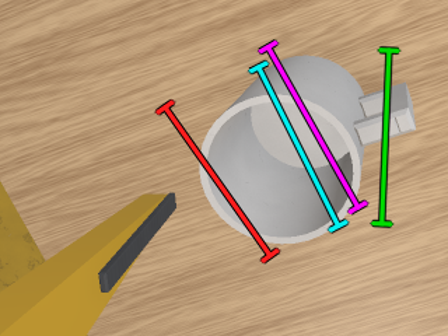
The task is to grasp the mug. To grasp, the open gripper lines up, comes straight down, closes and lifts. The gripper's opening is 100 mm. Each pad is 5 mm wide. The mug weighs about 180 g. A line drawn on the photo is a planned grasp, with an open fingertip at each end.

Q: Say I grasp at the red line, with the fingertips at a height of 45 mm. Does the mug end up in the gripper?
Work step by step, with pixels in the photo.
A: Open fingertips: [165, 107] and [270, 255]
Way in: clear.
Between the pads: nothing. They close 8 mm to the side of it.
Answer: No.
